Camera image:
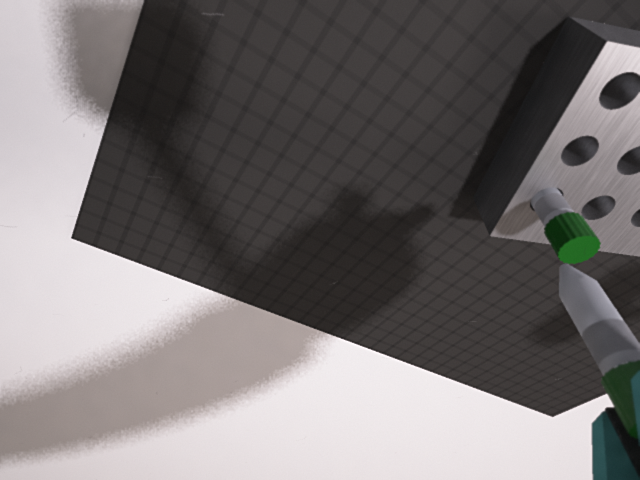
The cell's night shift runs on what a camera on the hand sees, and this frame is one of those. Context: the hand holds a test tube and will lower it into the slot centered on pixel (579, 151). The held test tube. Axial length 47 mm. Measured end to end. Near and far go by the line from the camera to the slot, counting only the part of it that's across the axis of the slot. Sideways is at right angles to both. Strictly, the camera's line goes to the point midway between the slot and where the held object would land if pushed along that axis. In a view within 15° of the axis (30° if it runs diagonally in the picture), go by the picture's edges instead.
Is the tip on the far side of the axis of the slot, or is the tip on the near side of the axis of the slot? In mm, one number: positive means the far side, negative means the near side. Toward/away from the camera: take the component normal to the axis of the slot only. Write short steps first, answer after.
Tip at (564, 266), slot at (579, 151)
Gap along the axis ≈ 37.3 mm
Pushed straight in, it lands at (520, 191)
Its miss has a component of 4.0 px to the far side
Scale that way ≈ 2.11 px/mm
Offset = 4.0 / 2.11 = 1.9 mm
Answer: 1.9

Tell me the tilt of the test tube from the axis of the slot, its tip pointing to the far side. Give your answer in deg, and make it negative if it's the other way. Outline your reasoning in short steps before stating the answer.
If it were straight, the test tube would be seen about 54° from end-on
It's seen about 53° from end-on
Its back end leans 54 - 53 = 1° to the near side, so its tip points to the far side
Answer: 1

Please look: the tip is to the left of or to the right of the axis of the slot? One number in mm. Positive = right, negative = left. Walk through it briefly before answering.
Tip at (564, 266), slot at (579, 151)
Gap along the axis ≈ 37.3 mm
Pushed straight in, it lands at (520, 191)
Its miss has a component of 72.3 px left
Scale that way ≈ 3.23 px/mm
Offset = 72.3 / 3.23 = 22.4 mm
Answer: -22.4

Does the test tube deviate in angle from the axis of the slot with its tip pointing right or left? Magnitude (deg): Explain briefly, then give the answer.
Tip at (564, 266)
30 mm back along its center line: (618, 355)
If it were straight, that would be at (617, 356)
The difference has a component of 2.3 px right
At about 4.59 px/mm, that's 2.3 / 4.59 = 0.5 mm
Its back end leans asin(0.5 / 30) = 1° that way, so its tip points left
Answer: 1° left
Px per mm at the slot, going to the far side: 2.2
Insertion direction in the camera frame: [0.00, -0.67, 0.74]
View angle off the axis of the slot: 43°
